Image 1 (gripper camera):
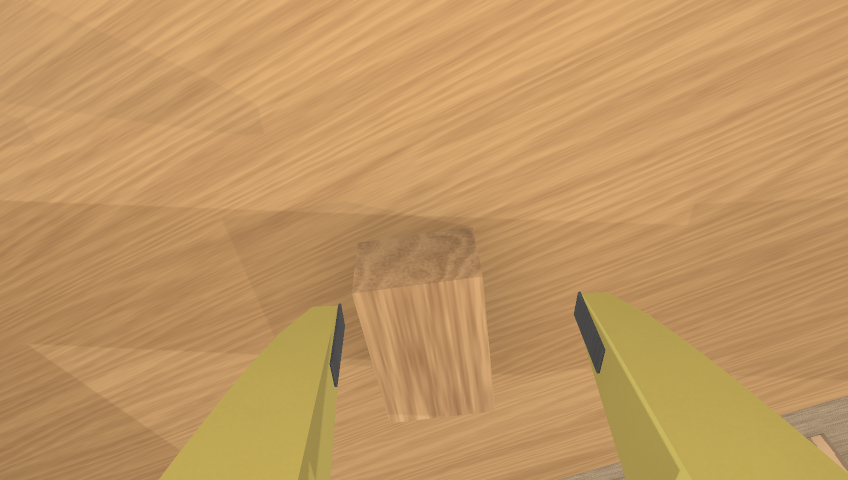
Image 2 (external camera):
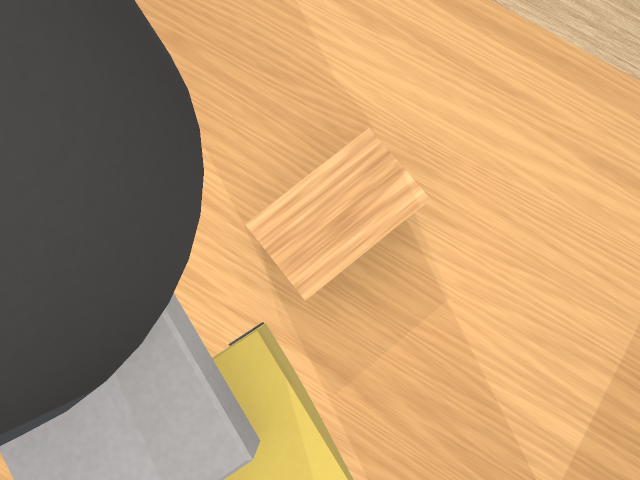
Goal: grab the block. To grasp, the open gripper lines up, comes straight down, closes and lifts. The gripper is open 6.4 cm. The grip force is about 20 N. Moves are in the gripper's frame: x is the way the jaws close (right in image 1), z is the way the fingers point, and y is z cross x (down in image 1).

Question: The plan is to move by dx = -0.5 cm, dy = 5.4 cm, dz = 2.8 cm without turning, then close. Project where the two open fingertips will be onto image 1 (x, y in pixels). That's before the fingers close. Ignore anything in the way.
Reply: (354, 366) and (522, 358)

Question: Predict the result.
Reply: The fingers miss it, and close on air.

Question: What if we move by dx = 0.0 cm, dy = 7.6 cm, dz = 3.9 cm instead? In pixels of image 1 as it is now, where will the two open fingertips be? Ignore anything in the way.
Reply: (374, 378) and (525, 371)
